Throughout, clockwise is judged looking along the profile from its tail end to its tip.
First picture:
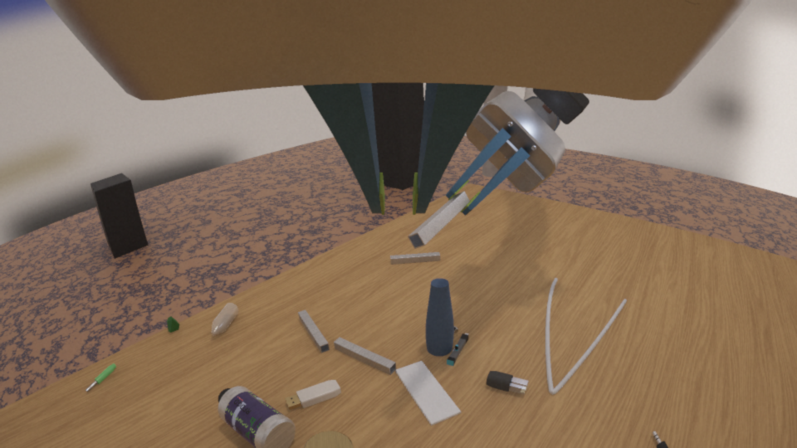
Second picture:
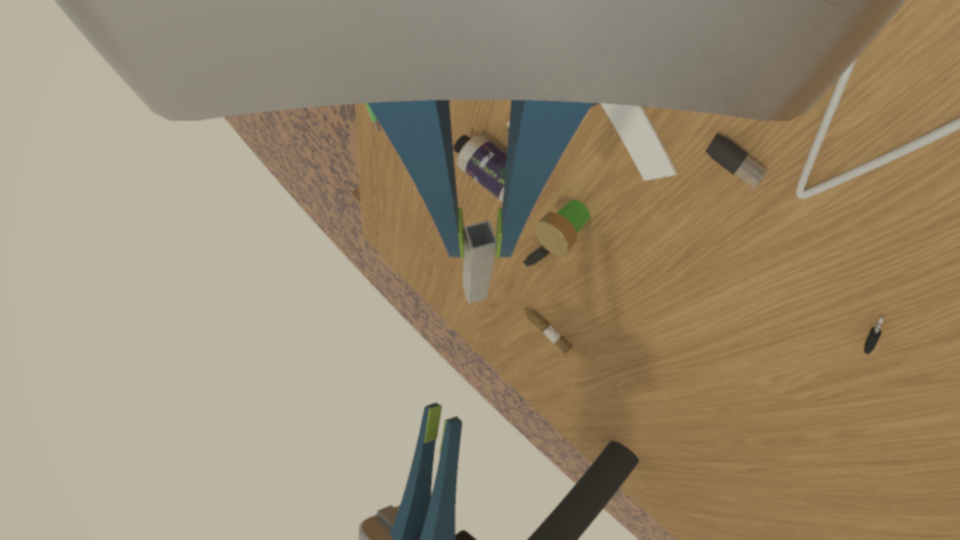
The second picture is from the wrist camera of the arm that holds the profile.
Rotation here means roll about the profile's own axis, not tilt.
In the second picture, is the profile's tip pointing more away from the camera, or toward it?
Away
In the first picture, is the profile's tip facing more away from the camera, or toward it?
Toward
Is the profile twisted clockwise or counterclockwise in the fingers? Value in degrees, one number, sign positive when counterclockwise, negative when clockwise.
17
